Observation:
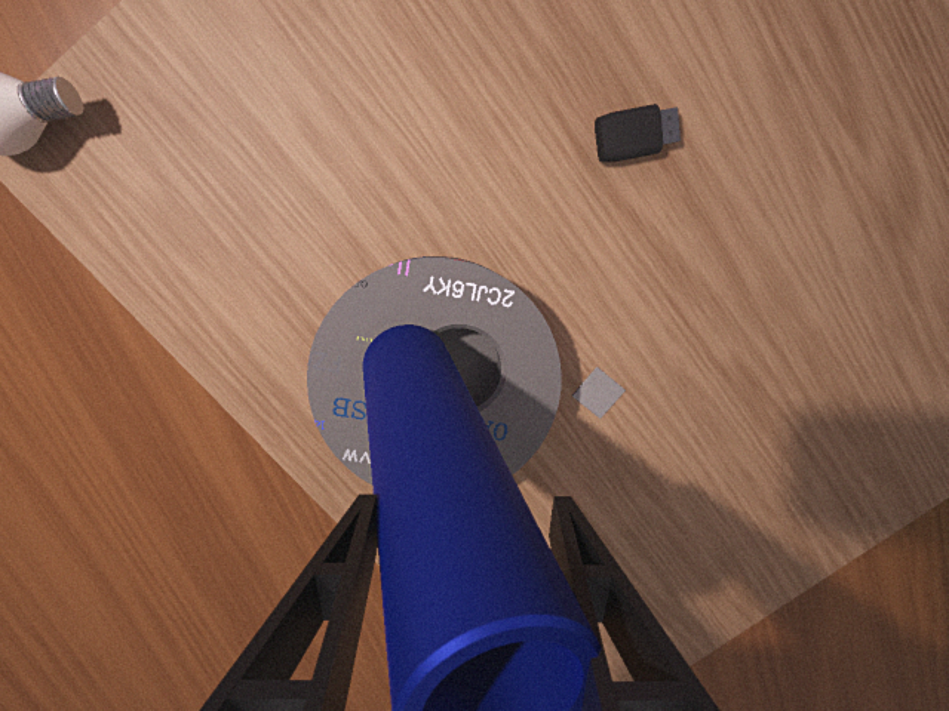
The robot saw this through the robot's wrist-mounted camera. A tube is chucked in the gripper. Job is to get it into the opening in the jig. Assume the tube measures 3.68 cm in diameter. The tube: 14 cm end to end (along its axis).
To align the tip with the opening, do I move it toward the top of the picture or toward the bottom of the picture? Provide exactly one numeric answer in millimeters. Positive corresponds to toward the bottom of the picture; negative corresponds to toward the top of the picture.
+5
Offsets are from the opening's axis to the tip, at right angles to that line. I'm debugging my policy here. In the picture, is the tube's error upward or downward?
Upward
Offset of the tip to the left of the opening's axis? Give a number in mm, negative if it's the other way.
+22
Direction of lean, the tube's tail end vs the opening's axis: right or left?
Right
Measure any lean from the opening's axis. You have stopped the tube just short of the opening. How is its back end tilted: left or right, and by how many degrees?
Right, 10.5°
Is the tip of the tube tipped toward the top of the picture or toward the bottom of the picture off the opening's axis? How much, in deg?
Up, 9.5°
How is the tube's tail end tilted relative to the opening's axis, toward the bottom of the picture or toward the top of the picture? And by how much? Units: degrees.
Down, 9.5°
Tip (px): (406, 365)
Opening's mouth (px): (458, 371)
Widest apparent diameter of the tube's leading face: 87 px
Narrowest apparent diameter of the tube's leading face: 78 px
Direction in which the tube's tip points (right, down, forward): [-0.24, -0.38, 0.89]
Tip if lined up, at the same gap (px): (459, 375)
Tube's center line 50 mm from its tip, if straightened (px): (395, 404)
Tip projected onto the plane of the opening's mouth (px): (407, 361)
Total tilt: 14.2°
